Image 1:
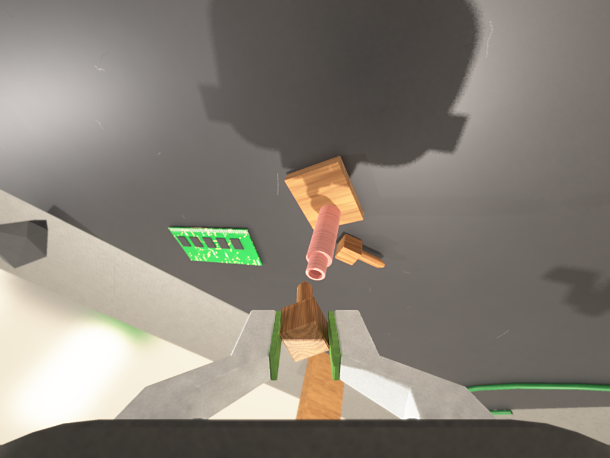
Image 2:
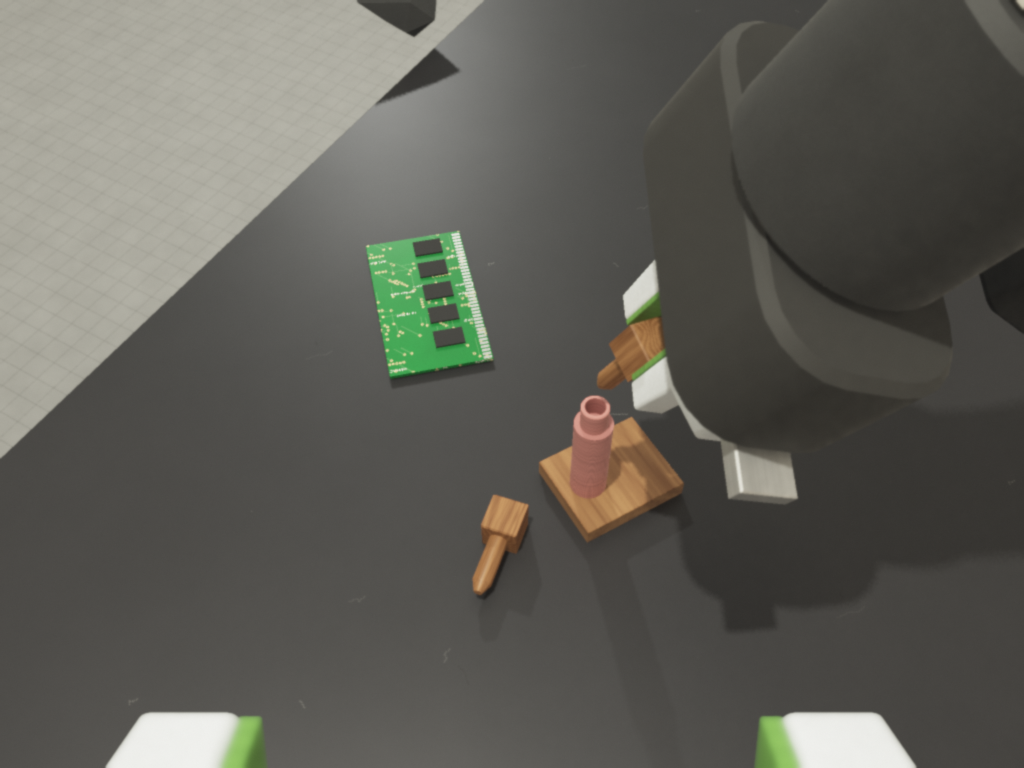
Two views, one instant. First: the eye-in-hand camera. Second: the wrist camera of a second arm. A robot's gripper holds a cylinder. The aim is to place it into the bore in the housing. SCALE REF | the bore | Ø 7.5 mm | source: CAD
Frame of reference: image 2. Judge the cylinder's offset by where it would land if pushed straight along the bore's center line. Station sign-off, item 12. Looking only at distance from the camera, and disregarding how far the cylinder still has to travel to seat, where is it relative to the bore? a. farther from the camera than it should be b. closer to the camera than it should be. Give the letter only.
a
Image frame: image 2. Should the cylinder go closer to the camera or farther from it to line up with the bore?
Closer
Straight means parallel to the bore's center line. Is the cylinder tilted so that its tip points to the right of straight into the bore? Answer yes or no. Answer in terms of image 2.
no
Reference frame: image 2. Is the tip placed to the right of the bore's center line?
yes
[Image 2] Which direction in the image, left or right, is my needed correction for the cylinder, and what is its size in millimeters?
Left, 1.1 mm
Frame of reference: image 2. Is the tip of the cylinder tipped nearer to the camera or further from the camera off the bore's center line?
further
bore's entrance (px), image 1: (315, 274)
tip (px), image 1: (304, 283)
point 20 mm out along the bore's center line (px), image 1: (306, 310)
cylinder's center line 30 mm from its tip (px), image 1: (304, 329)
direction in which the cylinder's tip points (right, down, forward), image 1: [0.00, -0.34, 0.94]
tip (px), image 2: (600, 384)
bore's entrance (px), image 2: (595, 406)
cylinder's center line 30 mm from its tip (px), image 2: (646, 347)
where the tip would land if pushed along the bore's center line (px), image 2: (599, 398)
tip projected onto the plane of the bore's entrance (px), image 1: (308, 271)
